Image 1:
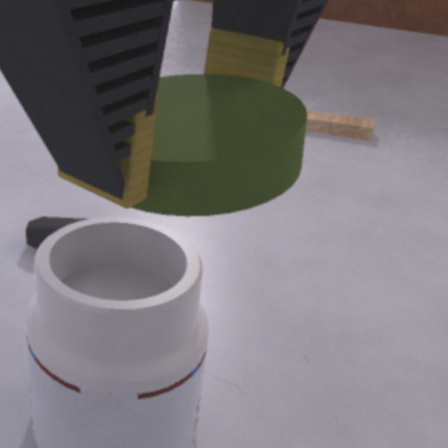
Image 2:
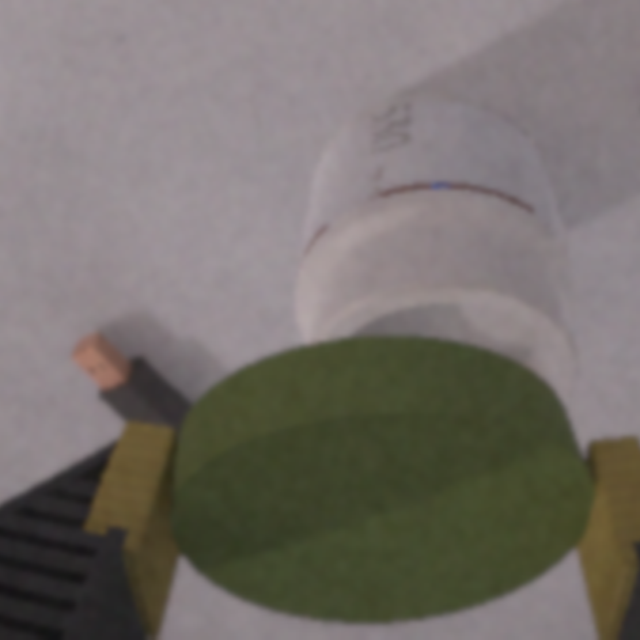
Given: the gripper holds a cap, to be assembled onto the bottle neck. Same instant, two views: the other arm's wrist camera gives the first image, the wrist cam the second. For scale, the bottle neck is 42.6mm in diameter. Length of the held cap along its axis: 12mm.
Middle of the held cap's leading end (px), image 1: x=188, y=160
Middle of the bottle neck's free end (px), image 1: x=117, y=257
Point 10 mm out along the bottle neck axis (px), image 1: x=118, y=223
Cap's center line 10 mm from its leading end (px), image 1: x=188, y=120
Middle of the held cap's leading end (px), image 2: x=377, y=461
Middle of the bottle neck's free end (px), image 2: x=442, y=383
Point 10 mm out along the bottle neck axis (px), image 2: x=445, y=428
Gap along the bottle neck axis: 27.5 mm
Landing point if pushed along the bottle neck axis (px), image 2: x=380, y=326
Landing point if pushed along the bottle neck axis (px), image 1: x=179, y=259

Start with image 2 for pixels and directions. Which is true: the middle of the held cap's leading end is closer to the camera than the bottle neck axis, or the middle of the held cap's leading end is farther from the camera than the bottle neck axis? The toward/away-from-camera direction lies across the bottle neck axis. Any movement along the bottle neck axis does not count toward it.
Closer

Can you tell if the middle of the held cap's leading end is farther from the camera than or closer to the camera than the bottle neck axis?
Closer

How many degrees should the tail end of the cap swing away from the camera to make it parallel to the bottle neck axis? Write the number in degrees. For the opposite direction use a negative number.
-2.1

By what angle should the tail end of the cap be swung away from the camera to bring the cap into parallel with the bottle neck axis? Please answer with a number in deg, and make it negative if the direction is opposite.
-2.1

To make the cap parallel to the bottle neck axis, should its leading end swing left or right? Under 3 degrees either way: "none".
Right

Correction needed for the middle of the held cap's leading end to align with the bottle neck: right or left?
Right

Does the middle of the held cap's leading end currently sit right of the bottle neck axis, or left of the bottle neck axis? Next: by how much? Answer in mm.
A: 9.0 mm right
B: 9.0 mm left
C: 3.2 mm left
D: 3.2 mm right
B

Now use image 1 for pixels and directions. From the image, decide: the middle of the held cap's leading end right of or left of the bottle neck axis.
Right

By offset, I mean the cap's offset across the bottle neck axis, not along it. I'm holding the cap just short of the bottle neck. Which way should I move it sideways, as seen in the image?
Left.

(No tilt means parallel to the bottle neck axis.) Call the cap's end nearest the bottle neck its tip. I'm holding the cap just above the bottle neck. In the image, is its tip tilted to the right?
Yes
